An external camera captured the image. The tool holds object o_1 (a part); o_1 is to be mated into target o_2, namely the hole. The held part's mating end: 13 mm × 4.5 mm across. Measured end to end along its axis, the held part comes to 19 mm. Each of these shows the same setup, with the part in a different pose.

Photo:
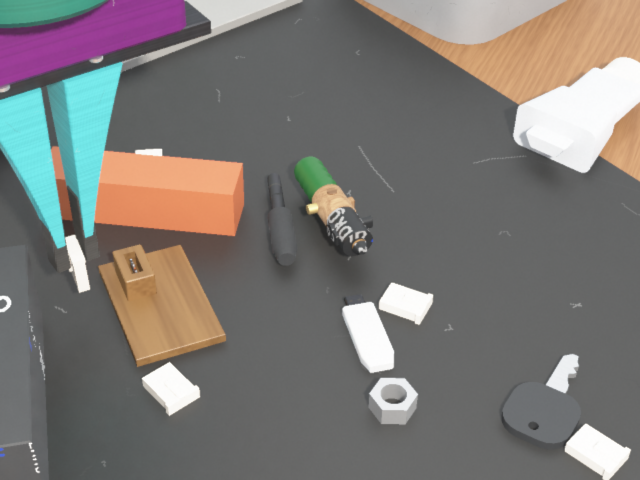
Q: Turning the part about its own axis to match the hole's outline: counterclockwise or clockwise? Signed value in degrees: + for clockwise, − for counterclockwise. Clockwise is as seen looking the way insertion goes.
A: 1.2

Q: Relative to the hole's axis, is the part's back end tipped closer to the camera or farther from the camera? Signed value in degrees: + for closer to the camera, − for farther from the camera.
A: 5.6
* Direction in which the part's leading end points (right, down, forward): [-0.03, 0.69, 0.72]

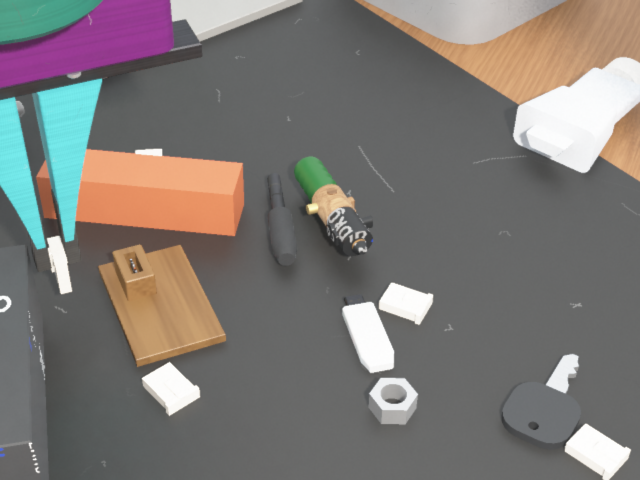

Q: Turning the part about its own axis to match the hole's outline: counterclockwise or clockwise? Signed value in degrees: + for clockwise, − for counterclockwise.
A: -1.8

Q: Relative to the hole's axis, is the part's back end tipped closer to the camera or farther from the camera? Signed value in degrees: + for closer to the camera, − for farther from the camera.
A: 2.2
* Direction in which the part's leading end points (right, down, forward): [-0.03, 0.73, 0.68]

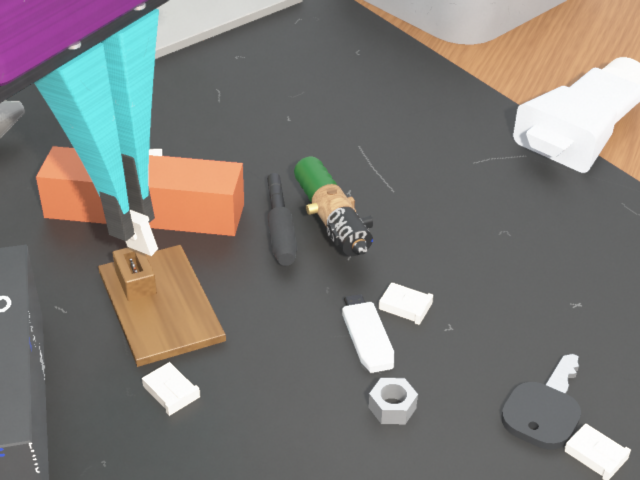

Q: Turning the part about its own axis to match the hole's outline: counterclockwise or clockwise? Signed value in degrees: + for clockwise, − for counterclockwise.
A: 33.6

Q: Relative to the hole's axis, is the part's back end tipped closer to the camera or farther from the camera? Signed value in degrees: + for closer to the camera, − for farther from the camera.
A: 2.1
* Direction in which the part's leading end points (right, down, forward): [0.15, 0.70, 0.70]

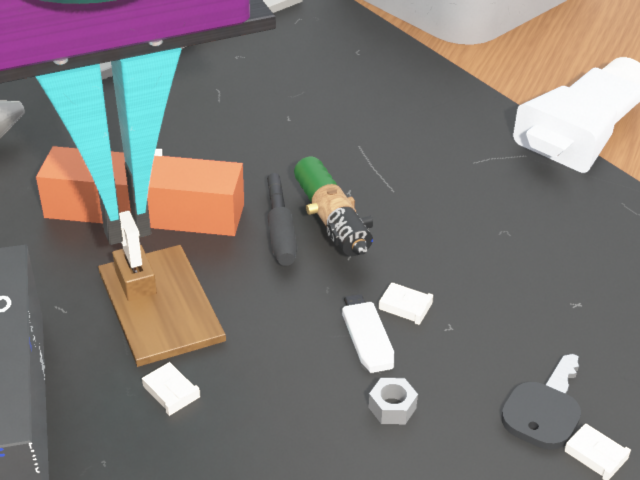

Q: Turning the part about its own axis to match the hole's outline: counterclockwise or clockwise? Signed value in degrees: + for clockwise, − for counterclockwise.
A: 0.0

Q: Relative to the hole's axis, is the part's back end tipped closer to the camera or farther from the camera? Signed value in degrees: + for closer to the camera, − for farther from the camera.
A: 0.0
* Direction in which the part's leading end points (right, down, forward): [-0.02, 0.76, 0.65]

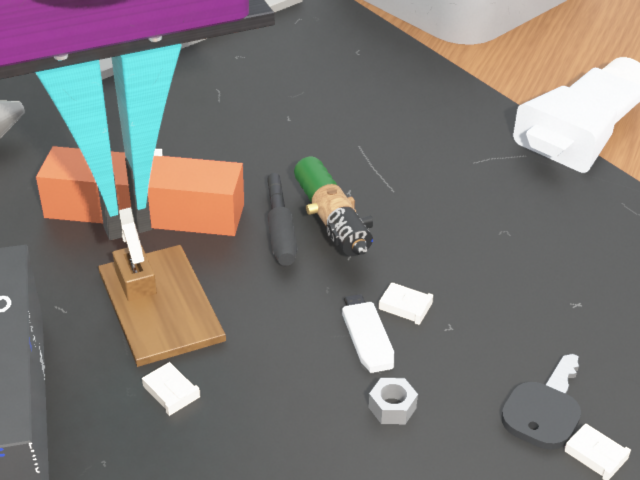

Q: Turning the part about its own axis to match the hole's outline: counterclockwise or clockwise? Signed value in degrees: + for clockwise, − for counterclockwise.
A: -8.8

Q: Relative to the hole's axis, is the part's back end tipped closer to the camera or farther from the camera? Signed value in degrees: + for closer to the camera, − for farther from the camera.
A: -12.9
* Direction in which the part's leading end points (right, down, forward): [0.16, 0.86, 0.49]

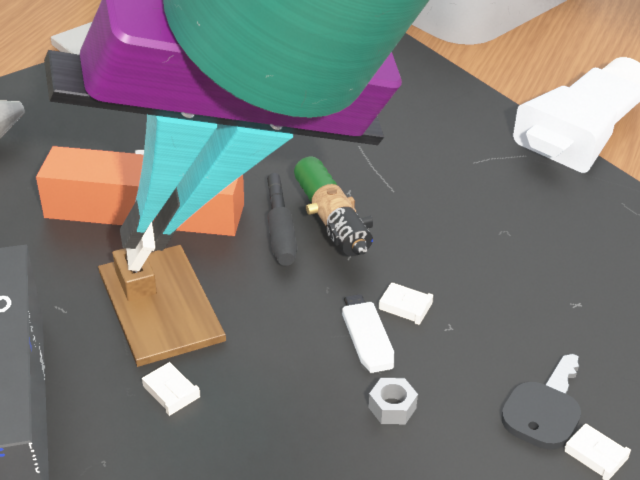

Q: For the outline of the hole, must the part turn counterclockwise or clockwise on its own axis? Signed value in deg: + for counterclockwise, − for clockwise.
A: 8.7

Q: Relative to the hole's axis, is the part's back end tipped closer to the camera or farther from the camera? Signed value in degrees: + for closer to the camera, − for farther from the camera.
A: 16.8
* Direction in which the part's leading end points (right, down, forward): [-0.45, 0.55, 0.70]

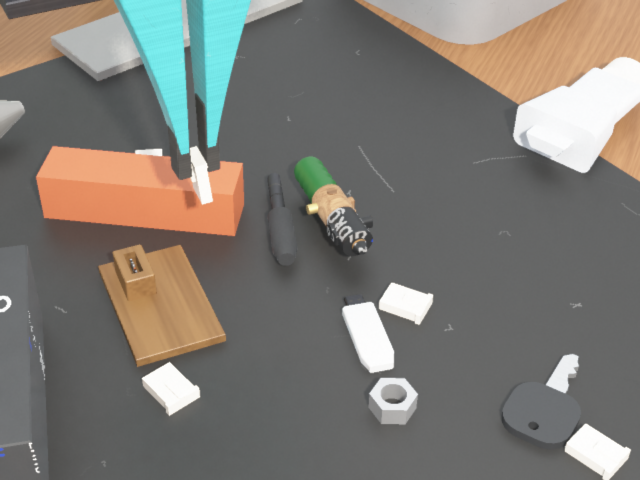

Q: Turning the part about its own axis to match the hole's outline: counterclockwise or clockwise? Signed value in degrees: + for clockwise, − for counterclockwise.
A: -1.5

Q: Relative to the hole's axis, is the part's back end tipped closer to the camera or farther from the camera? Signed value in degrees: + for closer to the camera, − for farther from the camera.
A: -3.4
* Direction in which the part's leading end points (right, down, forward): [0.09, 0.78, 0.62]

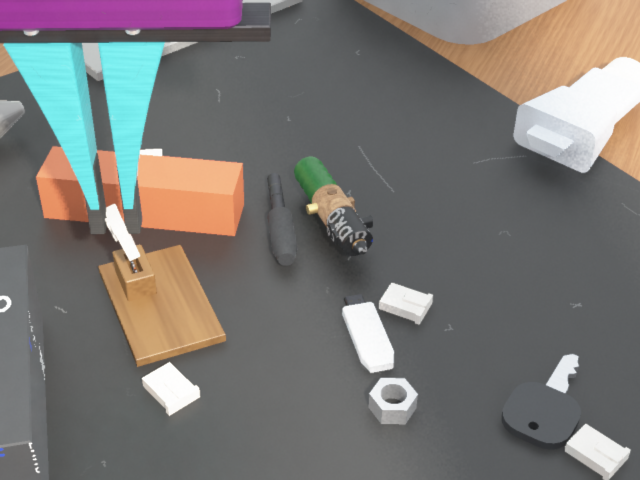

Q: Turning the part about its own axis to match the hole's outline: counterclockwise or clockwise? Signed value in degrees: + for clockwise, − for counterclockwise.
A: -0.1

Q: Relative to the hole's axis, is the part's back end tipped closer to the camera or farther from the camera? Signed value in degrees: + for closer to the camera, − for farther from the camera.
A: 3.5
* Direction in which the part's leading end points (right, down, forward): [0.22, 0.66, 0.72]
